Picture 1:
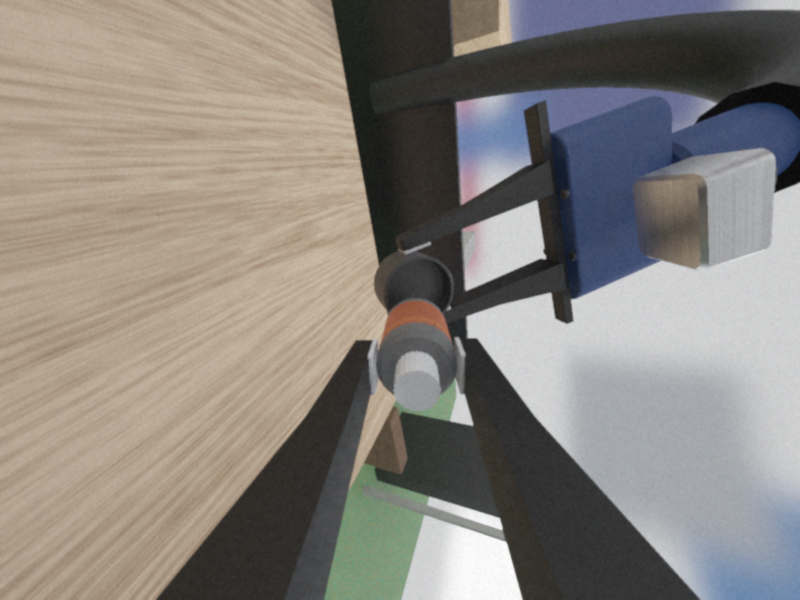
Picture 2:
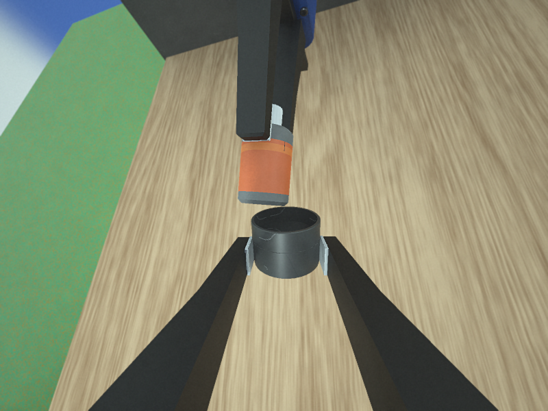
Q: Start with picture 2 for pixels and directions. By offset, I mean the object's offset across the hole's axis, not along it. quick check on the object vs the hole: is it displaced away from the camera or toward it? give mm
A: away from the camera, 9.2 mm

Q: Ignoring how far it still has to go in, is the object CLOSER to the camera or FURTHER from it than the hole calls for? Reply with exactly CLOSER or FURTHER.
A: FURTHER

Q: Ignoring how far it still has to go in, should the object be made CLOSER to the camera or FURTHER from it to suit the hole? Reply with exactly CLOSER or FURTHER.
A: CLOSER

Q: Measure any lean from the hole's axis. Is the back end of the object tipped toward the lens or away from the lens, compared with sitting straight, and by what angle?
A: Away from the lens, 18°

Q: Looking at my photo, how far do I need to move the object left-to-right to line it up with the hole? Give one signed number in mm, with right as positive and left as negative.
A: +11.6 mm

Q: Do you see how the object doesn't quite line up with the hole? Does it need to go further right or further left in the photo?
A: It needs to go further right.

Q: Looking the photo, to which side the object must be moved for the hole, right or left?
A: Right

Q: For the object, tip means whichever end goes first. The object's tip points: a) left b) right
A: a

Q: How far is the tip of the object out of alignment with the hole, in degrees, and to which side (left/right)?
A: 7 degrees, left

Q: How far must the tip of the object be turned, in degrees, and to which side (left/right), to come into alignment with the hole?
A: 7 degrees, right
